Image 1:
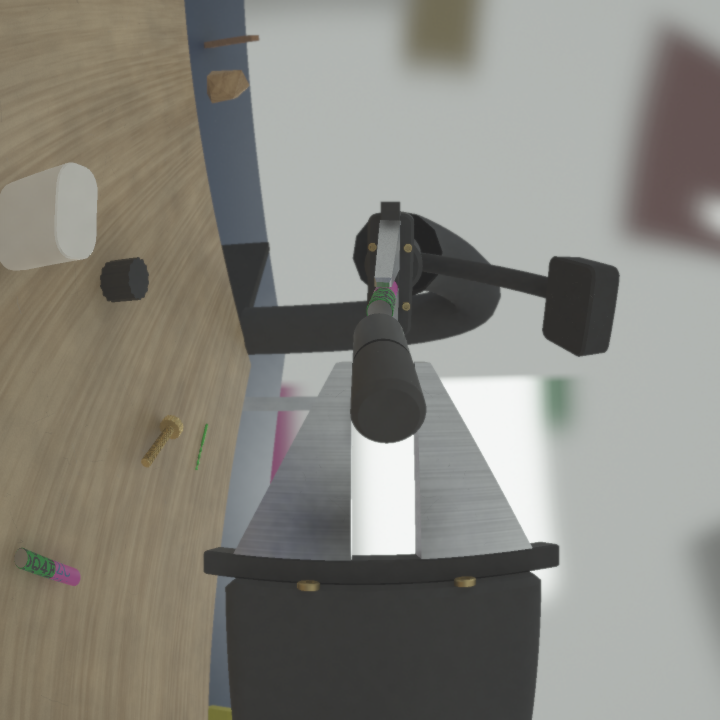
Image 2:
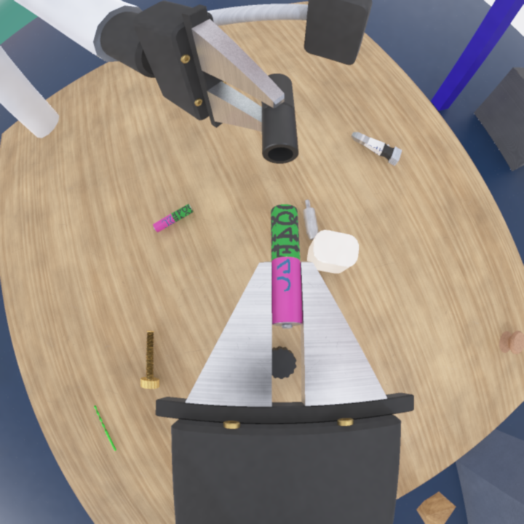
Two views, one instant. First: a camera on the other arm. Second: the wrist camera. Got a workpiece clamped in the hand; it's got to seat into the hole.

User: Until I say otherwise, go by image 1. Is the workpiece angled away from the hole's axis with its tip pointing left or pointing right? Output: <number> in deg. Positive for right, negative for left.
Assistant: -7.3

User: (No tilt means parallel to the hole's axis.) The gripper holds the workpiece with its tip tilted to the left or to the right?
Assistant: The tip is tilted to the left.

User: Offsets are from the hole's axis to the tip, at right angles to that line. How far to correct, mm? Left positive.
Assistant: 2 mm

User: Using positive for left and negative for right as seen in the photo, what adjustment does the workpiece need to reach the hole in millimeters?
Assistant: +2 mm

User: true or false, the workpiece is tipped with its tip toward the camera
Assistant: true

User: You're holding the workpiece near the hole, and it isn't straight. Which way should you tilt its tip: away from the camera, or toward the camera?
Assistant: away
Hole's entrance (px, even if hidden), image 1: (378, 337)
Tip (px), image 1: (379, 311)
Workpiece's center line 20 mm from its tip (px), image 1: (383, 299)
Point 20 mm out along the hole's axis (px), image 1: (376, 318)
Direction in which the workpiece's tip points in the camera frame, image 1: [-0.13, 0.38, -0.92]
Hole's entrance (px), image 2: (280, 154)
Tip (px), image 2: (284, 210)
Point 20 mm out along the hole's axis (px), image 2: (282, 194)
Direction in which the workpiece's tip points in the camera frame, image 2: [0.00, -0.94, 0.35]
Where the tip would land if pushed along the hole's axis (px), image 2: (281, 152)
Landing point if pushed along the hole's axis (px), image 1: (383, 335)
